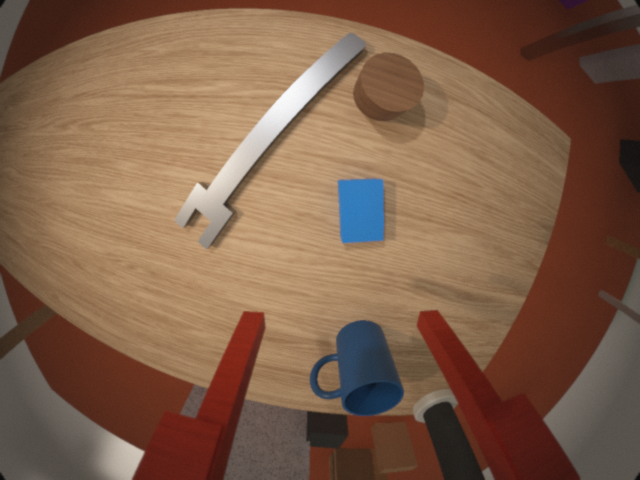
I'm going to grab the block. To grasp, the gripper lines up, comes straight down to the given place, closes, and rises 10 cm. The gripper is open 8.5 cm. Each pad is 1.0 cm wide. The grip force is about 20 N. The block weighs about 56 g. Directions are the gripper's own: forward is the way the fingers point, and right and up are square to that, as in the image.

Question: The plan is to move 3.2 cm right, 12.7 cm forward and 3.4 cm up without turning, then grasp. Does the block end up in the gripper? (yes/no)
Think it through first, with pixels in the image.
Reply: Open fingertips: [322, 213] and [405, 216]
Their height above the table: 2.8 cm
Way in: clear.
Between the pads: nothing. They close 0.6 cm short of it.
Answer: no

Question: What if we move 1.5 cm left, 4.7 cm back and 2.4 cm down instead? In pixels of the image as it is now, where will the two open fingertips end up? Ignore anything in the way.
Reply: [223, 412] and [407, 414]

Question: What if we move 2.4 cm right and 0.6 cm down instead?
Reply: [310, 329] and [451, 322]

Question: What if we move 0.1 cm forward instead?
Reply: [265, 318] and [417, 317]

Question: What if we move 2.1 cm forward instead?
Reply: [271, 300] and [406, 299]

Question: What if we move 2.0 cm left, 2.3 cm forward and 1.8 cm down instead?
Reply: [245, 319] and [373, 322]

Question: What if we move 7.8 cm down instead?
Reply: [276, 403] and [393, 400]

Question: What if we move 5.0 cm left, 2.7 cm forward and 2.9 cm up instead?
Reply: [196, 250] and [330, 253]

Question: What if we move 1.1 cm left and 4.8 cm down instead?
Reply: [255, 376] and [385, 377]
